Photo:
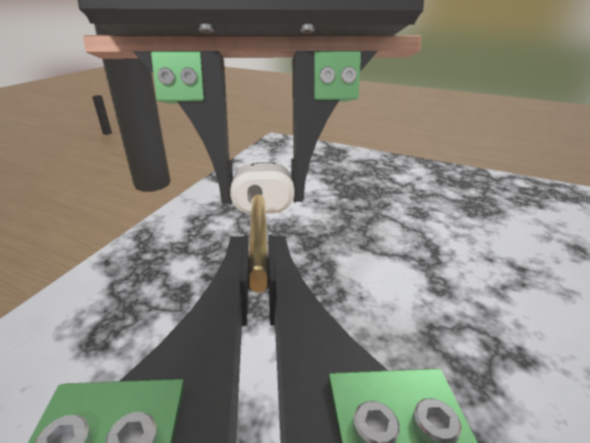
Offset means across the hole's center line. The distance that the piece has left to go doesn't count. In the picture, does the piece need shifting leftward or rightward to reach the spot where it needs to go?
It needs shifting leftward.
